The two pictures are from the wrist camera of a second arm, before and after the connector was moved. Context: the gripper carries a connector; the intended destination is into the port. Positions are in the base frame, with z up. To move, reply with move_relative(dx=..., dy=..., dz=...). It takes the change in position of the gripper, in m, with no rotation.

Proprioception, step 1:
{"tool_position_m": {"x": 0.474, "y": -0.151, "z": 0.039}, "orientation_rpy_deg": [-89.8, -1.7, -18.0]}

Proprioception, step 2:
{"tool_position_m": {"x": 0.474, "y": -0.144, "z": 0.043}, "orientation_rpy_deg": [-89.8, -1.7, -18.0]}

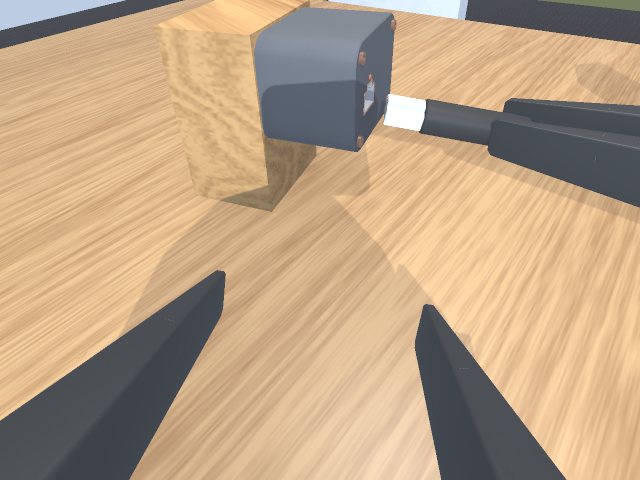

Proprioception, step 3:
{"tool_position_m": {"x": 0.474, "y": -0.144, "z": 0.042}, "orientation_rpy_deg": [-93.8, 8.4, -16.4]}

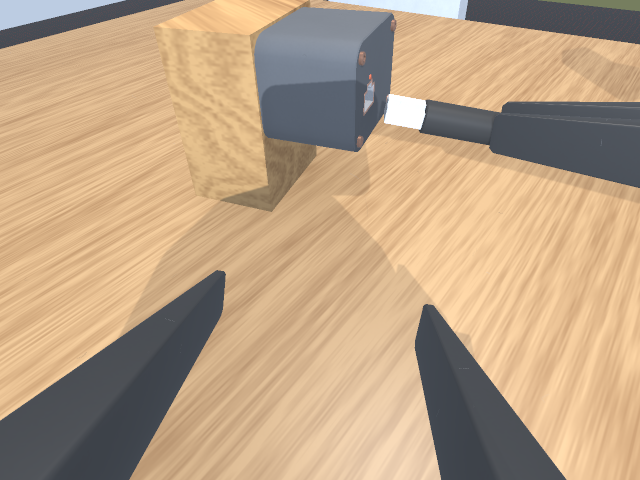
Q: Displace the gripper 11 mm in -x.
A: move_relative(dx=-0.011, dy=0.000, dz=0.000)
